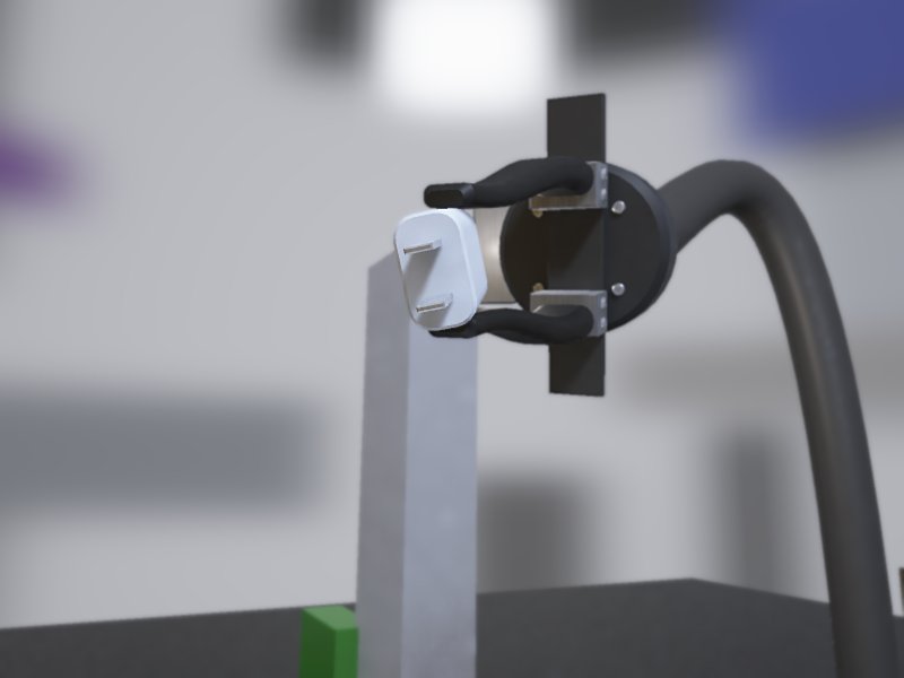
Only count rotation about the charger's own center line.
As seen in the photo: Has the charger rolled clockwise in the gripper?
no

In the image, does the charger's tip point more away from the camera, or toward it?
toward

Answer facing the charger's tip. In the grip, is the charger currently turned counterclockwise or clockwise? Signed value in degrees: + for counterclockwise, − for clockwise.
10.1
